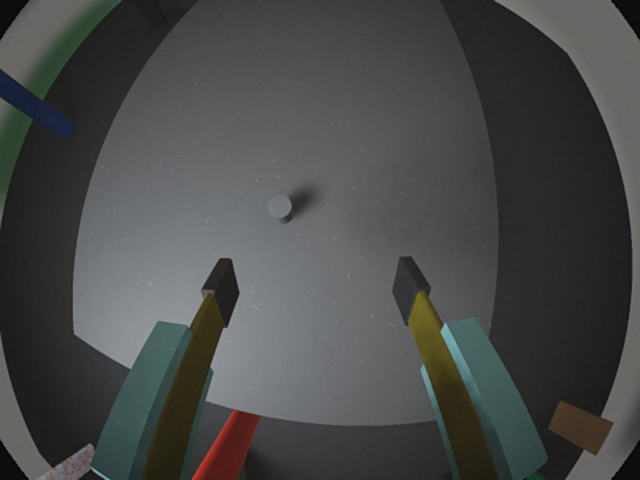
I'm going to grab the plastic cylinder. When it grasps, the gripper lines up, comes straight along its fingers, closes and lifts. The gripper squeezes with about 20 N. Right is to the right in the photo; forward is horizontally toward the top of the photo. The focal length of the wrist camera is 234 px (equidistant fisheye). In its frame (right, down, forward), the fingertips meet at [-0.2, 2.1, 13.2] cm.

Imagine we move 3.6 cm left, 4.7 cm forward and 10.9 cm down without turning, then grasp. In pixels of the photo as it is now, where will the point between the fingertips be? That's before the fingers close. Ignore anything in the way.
[281, 228]

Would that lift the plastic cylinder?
No.

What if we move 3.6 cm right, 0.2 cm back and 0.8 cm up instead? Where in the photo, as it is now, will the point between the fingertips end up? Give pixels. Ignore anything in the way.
[381, 280]

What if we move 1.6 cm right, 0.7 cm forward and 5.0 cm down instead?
[335, 266]

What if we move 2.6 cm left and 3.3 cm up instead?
[255, 279]

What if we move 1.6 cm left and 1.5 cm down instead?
[290, 276]
